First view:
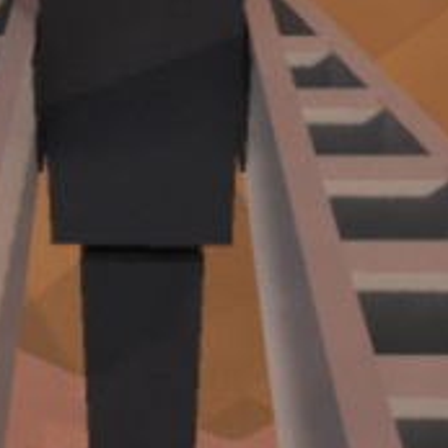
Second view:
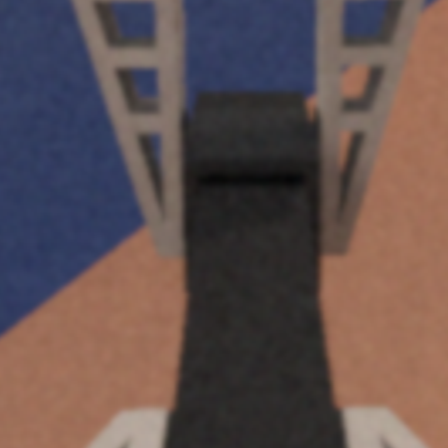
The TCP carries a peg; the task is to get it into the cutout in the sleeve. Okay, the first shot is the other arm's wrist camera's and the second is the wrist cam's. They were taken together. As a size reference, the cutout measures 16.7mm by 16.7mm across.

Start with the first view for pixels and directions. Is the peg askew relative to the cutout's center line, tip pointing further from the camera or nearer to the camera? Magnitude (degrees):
nearer, 4°
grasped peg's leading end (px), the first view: (141, 209)
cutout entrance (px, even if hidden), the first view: (141, 183)
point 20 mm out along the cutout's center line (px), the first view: (141, 294)
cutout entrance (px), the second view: (252, 226)
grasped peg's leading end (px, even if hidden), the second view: (252, 235)
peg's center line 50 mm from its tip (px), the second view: (254, 381)
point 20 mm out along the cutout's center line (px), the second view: (252, 262)
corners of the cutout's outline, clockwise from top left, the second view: (197, 174), (305, 173), (305, 276), (200, 277)
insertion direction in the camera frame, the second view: [-0.02, -0.33, 0.95]
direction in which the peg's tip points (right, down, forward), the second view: [-0.02, -0.40, 0.92]
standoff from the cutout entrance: 4.6 mm
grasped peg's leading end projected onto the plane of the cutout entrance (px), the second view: (252, 227)
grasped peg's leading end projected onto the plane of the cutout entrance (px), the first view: (141, 182)
